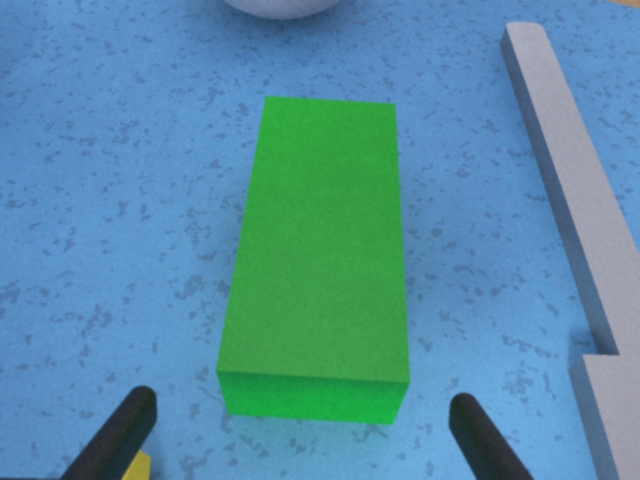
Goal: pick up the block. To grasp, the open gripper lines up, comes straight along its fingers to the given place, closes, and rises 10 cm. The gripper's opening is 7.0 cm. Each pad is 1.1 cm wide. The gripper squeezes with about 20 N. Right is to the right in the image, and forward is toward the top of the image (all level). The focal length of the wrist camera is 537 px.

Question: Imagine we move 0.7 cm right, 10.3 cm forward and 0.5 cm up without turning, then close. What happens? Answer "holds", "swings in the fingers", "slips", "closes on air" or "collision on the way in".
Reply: closes on air

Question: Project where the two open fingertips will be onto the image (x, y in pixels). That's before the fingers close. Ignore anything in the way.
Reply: [229, 113] and [428, 119]

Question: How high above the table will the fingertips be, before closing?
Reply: 5.8 cm

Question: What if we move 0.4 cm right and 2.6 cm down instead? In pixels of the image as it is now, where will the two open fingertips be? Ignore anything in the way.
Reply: [191, 439] and [440, 444]

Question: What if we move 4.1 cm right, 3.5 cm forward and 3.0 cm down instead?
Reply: [324, 336] and [536, 341]

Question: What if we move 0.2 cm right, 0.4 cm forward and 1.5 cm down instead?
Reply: [179, 410] and [439, 416]

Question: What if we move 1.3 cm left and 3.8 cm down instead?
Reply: [141, 451] and [376, 455]

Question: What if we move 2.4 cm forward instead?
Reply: [175, 318] and [434, 324]
